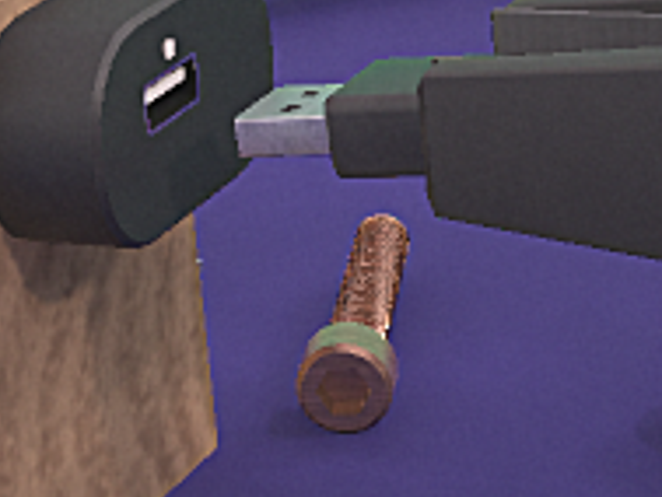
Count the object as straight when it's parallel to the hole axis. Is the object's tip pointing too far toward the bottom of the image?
Yes
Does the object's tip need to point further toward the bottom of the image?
No
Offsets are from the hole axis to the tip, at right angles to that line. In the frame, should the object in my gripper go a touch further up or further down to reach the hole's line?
up
